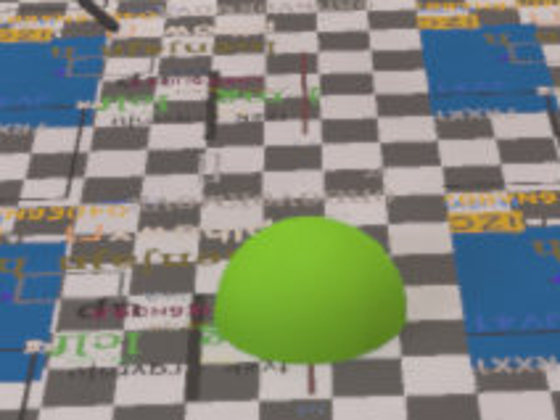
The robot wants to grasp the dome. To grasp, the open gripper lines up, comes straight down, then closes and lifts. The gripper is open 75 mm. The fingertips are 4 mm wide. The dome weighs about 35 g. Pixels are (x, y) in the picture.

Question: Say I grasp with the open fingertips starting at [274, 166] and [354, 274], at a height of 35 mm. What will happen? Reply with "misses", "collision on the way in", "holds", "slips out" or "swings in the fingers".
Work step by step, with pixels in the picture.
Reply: Way in: clear.
Between the pads: nothing. They close 4 mm short of it.
Answer: misses
